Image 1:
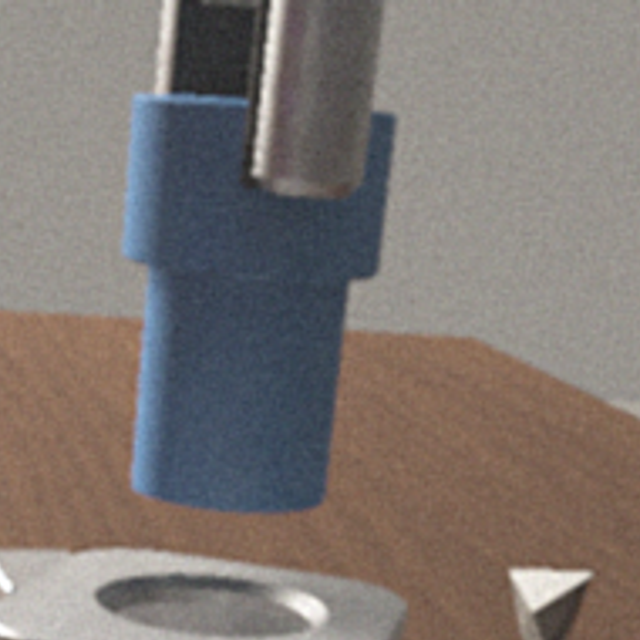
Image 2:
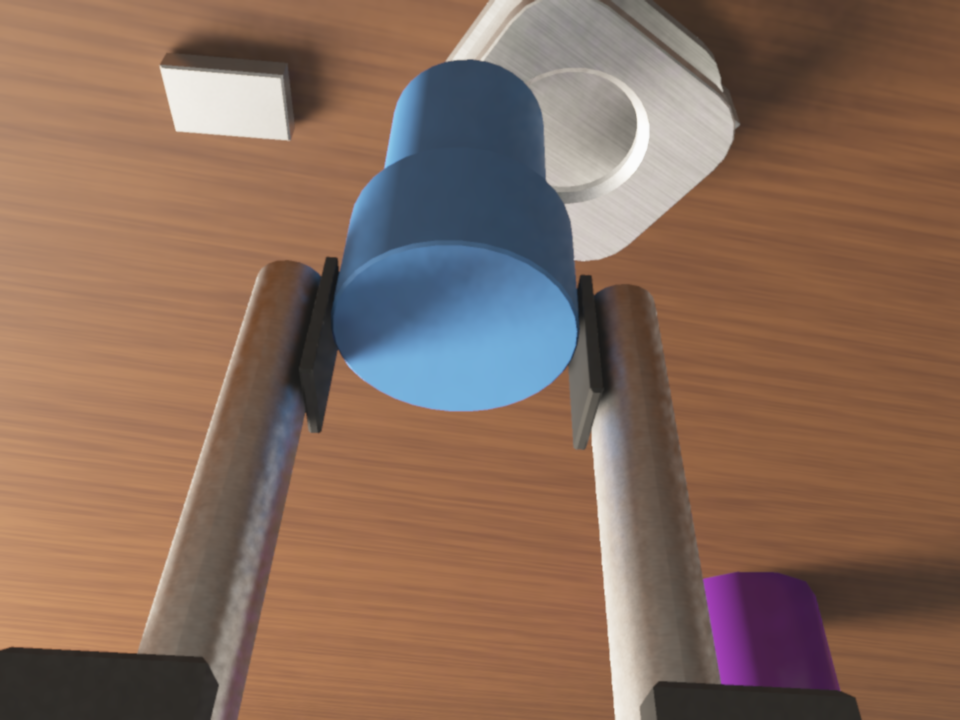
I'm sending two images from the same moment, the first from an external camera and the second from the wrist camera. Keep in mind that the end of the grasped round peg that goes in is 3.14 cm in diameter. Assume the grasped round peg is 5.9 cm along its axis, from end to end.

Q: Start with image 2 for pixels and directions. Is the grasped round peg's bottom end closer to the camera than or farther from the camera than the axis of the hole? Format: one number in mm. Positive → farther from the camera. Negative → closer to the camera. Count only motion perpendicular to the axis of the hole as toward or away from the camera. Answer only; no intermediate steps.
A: -11.5
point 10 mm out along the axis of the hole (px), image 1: [217, 539]
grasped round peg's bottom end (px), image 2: [468, 130]
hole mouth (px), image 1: [211, 603]
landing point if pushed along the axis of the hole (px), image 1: [221, 565]
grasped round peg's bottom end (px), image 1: [228, 491]
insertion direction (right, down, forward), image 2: [0.03, -0.76, 0.65]

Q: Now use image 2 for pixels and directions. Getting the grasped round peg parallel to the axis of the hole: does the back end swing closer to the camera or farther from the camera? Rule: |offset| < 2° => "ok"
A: ok
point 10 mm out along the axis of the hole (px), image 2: [571, 166]
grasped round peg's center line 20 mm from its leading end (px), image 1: [240, 366]
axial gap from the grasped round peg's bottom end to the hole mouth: 12.3 mm

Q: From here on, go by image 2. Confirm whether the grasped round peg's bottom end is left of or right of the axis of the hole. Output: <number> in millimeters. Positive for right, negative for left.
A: -22.0

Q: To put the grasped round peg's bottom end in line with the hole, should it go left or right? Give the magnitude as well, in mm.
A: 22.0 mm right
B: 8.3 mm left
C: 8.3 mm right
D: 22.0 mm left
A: A
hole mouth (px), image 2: [569, 140]
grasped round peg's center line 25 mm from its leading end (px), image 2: [463, 204]
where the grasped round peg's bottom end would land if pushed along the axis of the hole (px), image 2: [470, 98]
